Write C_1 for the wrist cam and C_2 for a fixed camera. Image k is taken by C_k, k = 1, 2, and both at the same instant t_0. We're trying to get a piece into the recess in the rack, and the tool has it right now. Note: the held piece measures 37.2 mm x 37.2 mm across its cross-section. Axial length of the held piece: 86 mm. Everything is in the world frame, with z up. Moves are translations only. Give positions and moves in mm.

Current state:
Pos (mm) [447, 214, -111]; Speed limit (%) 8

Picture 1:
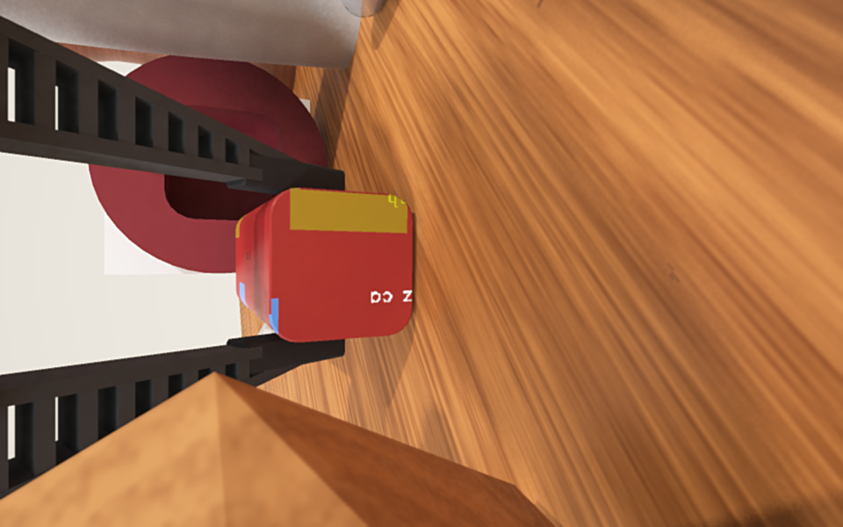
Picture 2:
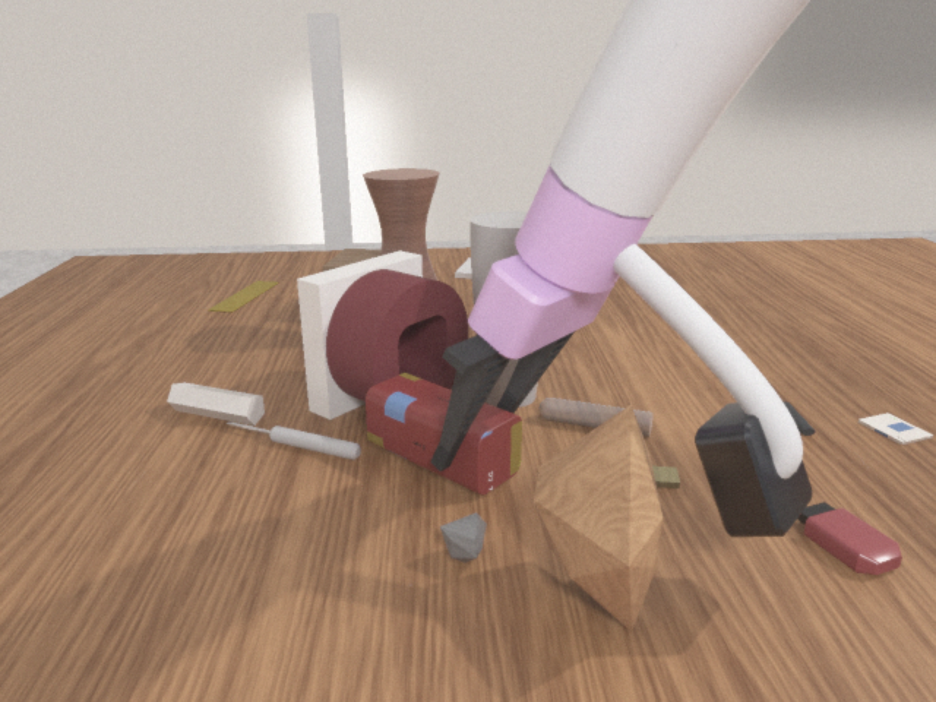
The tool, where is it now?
[447, 214, -111]

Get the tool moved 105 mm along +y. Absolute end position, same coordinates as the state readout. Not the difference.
[447, 319, -111]
